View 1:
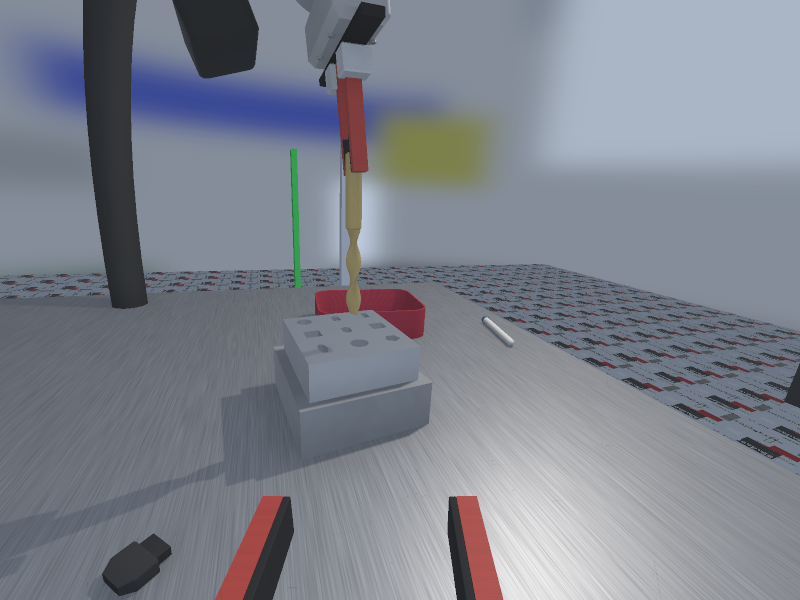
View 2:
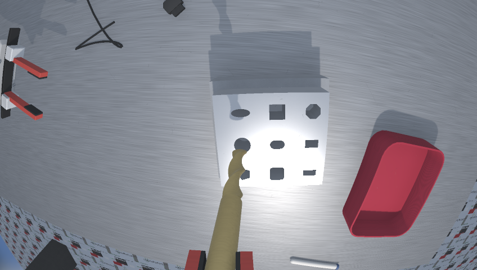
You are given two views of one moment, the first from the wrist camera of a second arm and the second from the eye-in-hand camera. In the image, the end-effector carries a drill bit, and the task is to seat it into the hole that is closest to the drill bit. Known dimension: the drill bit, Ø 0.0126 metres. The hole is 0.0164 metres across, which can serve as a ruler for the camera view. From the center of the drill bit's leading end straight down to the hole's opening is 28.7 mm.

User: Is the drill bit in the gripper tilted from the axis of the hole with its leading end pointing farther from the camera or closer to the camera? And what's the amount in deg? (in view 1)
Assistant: 1° closer

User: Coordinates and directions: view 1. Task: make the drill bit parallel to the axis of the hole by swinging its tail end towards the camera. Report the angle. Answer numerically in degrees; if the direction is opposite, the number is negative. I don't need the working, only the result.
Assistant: 1

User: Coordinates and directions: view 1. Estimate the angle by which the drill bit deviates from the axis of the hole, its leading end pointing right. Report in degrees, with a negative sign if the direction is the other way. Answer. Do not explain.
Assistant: 1

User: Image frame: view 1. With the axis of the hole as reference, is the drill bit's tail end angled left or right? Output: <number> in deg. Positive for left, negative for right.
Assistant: 1

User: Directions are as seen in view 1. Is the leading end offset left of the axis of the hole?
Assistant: yes

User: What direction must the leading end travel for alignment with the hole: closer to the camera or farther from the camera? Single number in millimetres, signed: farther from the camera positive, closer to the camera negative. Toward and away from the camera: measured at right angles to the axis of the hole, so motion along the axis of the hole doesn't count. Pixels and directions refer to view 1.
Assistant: 1.9
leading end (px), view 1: (353, 312)
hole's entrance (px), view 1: (359, 342)
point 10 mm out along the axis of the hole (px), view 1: (359, 332)
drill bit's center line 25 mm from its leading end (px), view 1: (353, 284)
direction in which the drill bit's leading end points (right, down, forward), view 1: [-0.04, 0.96, 0.26]
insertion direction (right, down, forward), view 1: [-0.05, 0.96, 0.28]
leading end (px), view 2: (239, 152)
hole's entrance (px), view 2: (242, 145)
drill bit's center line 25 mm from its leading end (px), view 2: (237, 165)
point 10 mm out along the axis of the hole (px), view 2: (241, 149)
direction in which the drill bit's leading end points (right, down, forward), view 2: [0.07, -0.35, 0.94]
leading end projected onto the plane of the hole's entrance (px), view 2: (242, 139)
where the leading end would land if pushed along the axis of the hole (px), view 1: (352, 343)
